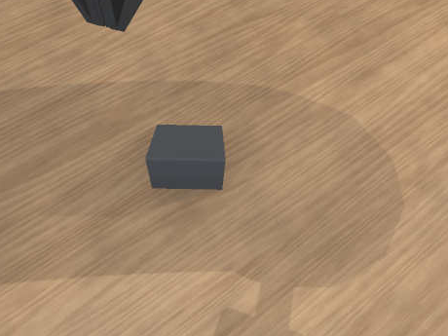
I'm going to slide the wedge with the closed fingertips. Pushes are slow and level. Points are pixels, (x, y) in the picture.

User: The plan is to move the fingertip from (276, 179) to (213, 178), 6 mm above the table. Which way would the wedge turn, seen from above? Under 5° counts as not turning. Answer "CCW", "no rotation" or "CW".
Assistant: CW
